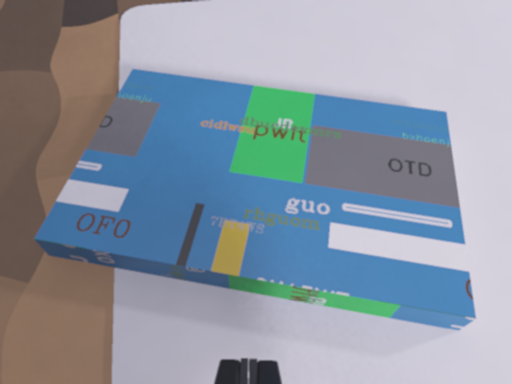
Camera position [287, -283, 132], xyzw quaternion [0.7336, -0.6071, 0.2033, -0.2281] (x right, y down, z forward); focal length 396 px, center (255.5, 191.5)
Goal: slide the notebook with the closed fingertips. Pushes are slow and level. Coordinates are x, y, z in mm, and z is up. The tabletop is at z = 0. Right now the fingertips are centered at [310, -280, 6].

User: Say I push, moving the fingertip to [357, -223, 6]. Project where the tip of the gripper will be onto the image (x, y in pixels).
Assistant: [124, 212]

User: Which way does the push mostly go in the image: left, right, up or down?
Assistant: up

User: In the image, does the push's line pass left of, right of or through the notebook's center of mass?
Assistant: Left of it

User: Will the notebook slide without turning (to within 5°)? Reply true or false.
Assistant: false
